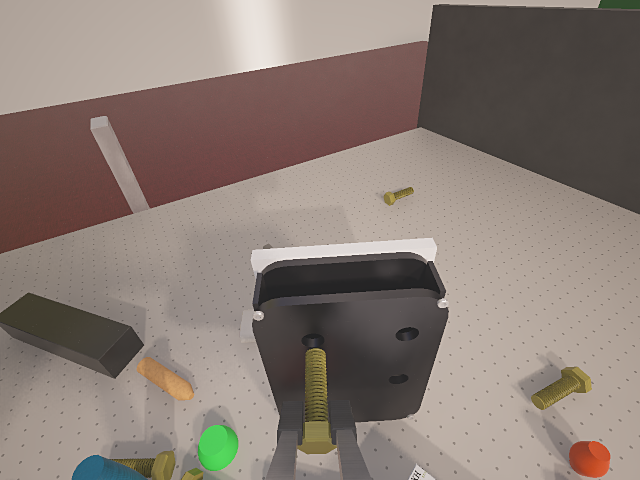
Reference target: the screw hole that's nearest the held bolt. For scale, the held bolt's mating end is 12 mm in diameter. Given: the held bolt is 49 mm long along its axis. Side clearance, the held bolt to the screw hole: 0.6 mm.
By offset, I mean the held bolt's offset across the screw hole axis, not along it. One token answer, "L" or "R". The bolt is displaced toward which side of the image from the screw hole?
R

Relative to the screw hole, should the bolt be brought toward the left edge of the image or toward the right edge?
It should be brought toward the left edge.

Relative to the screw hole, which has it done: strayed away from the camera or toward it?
away

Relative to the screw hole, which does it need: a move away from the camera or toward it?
toward

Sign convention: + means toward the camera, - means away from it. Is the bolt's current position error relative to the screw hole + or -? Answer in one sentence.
The error is -.
